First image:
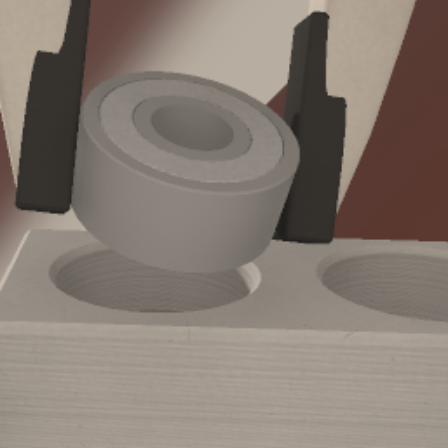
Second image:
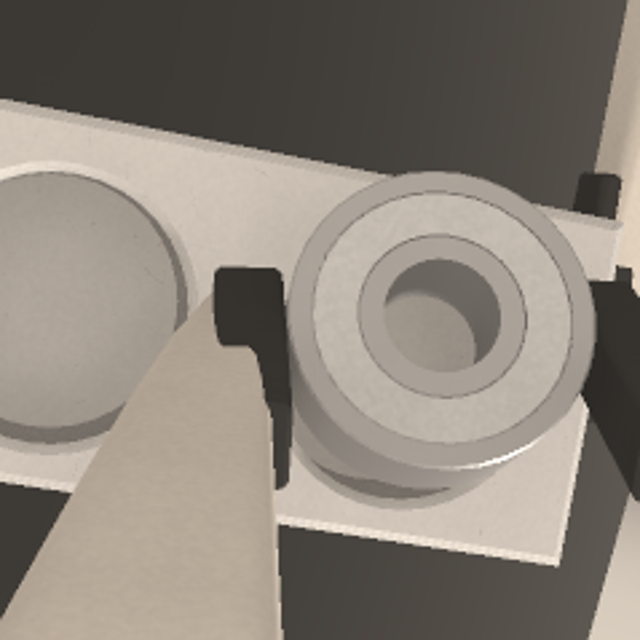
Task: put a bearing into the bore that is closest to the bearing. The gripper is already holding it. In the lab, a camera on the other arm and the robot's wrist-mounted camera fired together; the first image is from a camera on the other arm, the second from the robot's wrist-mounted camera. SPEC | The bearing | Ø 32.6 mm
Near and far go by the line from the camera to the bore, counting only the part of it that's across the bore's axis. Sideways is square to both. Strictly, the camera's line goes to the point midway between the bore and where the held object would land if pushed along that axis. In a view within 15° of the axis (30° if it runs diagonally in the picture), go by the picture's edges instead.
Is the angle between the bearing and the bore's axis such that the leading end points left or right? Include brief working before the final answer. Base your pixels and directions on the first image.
Leading end at [173, 205]
10 mm back along its center line: [186, 150]
If it were straight, that would be at [175, 141]
The difference has a component of 11.6 px right
At about 6.67 px/mm, that's 11.6 / 6.67 = 1.7 mm
Its tail end leans asin(1.7 / 10) = 10° that way, so its leading end points left
So: left
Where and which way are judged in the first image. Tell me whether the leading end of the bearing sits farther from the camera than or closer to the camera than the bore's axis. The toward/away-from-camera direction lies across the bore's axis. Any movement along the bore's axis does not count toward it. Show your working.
The first image: leading end at [173, 205], bore at [155, 271]
The second image: leading end at [421, 347], bore at [407, 370]
Let g be the gap along the axis, d the offset away from the first image's camera, and s the offset to the right in the first image
s ≈ 2.6 mm
In the first image it looks 10.4 mm out along the axis: 0.94 g + 0.35 d = 10.4
In the second image it looks -3.1 mm across the axis (down is positive): 0.97 d + 0.22 s = -3.1
Solving: g = 12.5 mm, d = -3.8 mm
So: closer
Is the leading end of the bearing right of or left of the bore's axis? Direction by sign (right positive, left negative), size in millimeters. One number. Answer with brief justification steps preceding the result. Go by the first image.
Leading end at [173, 205], bore at [155, 271]
Gap along the axis ≈ 12.5 mm
Pushed straight in, it lands at [170, 279]
Its miss has a component of 15.8 px right
Scale that way ≈ 6.07 px/mm
Offset = 15.8 / 6.07 = 2.6 mm
So: 2.6
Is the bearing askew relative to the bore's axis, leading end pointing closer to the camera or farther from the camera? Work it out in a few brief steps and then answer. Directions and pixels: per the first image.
If it were straight, the bearing would be seen about 74° from end-on
It's seen about 56° from end-on
Its tail end leans 74 - 56 = 18° closer to the camera, so its leading end points farther from the camera
So: farther
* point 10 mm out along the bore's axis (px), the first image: [156, 213]
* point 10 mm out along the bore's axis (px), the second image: [430, 380]
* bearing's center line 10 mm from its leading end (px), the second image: [436, 324]
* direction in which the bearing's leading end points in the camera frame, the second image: [-0.03, 0.28, 0.96]
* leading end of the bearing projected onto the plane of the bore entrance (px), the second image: [393, 337]
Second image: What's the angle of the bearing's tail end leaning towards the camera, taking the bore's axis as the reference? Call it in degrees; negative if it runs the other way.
14
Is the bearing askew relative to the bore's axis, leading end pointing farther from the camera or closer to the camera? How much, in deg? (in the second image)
14° farther
